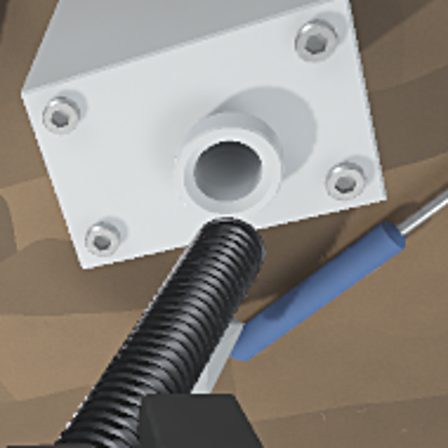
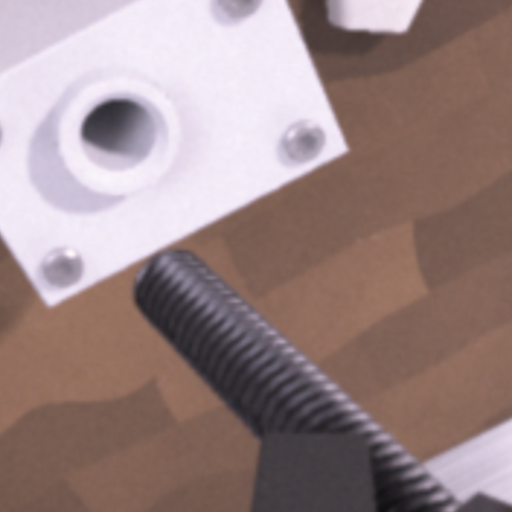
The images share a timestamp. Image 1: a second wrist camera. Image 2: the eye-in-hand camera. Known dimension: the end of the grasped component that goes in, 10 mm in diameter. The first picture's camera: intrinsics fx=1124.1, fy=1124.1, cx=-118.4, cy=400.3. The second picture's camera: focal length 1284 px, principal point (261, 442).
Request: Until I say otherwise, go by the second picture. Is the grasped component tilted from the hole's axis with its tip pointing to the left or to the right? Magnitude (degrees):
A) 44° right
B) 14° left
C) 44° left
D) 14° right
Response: B

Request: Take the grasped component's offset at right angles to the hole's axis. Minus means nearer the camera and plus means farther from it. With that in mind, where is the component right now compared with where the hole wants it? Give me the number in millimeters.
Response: +4.5 mm

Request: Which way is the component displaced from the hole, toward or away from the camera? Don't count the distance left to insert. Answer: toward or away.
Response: away
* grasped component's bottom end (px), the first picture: (230, 248)
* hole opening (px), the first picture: (227, 175)
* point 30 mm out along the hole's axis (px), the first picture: (224, 268)
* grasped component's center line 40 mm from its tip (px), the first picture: (133, 405)
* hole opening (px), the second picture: (119, 140)
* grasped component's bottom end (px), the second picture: (167, 283)
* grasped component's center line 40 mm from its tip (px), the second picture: (342, 458)
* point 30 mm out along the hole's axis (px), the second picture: (161, 238)
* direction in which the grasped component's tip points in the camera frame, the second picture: [-0.49, -0.52, 0.70]
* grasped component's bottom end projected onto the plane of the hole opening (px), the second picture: (122, 171)
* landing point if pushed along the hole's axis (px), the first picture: (233, 148)
